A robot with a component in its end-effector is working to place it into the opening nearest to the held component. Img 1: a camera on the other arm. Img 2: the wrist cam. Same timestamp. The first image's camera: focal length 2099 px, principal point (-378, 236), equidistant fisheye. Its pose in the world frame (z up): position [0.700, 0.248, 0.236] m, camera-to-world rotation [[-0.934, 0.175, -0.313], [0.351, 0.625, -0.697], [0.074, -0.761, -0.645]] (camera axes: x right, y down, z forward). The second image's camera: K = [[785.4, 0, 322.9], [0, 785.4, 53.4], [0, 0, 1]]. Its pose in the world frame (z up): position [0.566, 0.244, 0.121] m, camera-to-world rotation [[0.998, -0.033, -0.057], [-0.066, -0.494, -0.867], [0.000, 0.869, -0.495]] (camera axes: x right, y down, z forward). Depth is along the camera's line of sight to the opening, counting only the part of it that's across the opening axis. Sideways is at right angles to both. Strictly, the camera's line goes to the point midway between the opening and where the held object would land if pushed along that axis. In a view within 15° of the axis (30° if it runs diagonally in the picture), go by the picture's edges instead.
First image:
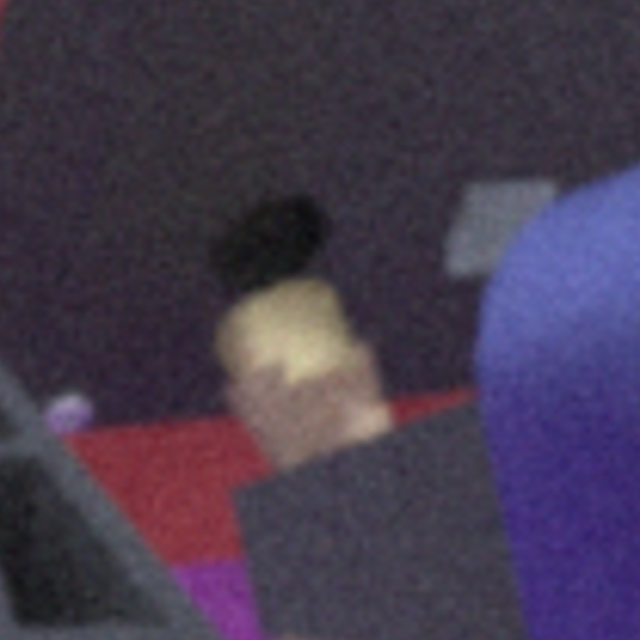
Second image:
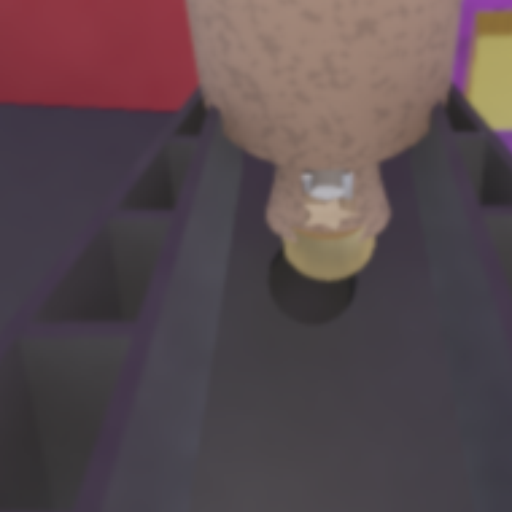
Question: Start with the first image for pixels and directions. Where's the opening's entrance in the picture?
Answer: (270, 244)

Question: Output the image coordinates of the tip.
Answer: (271, 313)

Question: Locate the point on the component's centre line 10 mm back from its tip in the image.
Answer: (304, 387)

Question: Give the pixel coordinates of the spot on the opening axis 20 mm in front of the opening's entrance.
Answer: (339, 360)

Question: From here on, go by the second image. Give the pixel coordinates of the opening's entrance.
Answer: (312, 278)

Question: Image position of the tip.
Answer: (328, 242)

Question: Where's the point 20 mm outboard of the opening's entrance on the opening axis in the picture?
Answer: (326, 245)

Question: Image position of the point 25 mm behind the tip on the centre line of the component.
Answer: (326, 140)

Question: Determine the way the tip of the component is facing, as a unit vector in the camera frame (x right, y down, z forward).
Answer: [0.01, 0.74, 0.67]

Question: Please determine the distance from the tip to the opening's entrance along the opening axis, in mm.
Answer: 7.2

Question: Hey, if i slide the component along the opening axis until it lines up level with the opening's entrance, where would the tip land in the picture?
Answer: (323, 254)

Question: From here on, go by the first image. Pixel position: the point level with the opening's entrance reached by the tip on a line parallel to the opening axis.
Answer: (247, 272)

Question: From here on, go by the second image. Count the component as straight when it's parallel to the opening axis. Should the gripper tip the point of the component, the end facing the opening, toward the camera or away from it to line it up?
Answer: Away from it

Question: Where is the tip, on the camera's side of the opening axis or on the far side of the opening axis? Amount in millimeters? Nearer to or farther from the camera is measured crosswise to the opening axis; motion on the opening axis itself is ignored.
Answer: 4.6 mm to the far side

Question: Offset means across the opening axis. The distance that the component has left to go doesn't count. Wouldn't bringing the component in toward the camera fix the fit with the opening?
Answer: Yes

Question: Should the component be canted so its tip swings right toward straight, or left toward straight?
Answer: Left

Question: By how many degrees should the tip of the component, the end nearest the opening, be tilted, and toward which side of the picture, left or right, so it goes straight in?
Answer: 14° to the left
